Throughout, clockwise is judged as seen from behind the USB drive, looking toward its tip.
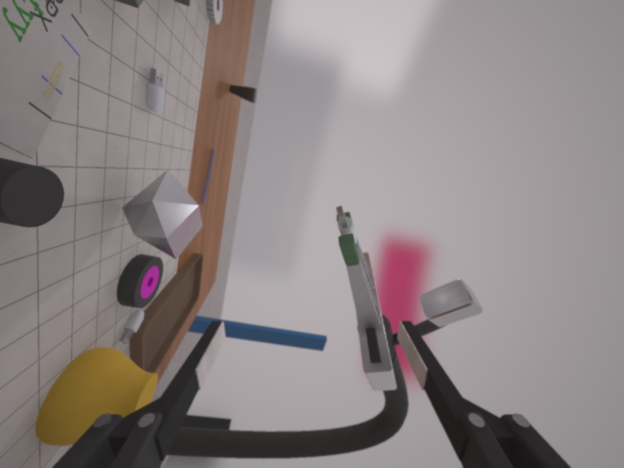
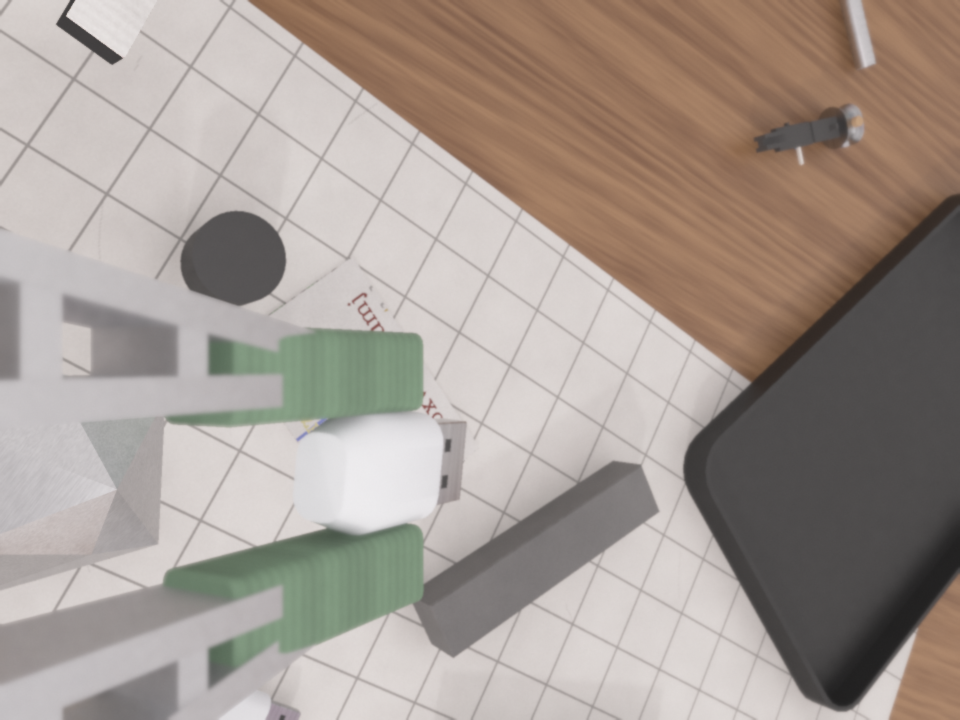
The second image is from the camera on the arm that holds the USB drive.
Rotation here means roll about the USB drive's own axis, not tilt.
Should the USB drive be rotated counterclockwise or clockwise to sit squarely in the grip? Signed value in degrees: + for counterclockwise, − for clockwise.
+5
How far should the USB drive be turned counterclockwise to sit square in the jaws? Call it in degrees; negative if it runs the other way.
+5
